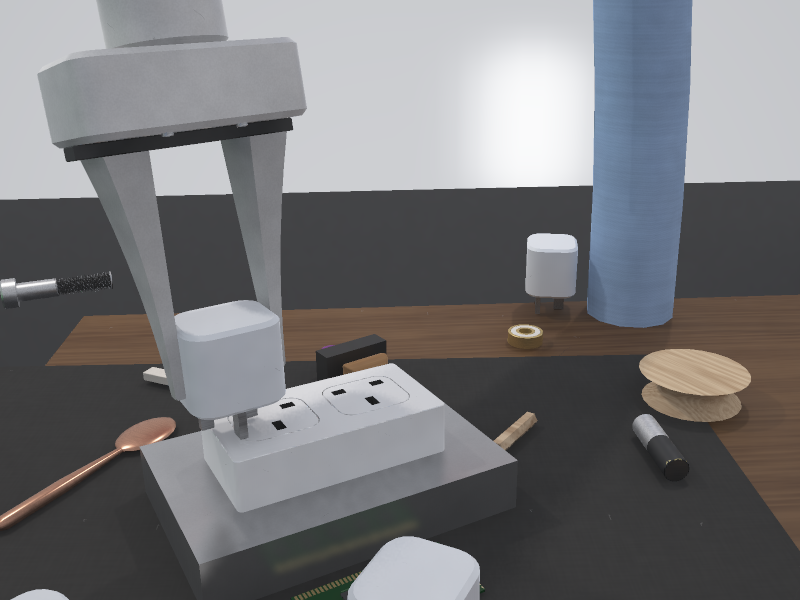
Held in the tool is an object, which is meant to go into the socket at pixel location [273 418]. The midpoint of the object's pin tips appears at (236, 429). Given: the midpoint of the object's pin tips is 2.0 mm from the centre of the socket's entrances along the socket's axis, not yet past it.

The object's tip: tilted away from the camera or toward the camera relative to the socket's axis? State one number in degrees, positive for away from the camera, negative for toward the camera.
-2
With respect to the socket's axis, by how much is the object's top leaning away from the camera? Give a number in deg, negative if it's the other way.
2
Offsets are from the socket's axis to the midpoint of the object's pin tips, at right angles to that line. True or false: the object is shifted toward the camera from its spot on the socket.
True
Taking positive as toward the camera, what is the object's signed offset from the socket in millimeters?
+11 mm
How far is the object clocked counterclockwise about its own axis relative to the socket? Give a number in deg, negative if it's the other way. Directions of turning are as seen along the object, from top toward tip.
2
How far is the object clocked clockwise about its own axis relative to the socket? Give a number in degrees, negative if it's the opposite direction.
-2
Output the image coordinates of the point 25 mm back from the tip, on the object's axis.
(230, 381)
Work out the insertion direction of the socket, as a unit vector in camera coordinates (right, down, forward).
[0.01, 0.94, 0.35]
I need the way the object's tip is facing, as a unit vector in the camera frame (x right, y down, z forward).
[0.04, 0.94, 0.33]
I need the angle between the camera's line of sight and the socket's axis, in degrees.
61°
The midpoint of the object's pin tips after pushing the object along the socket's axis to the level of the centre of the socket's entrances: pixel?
(236, 433)
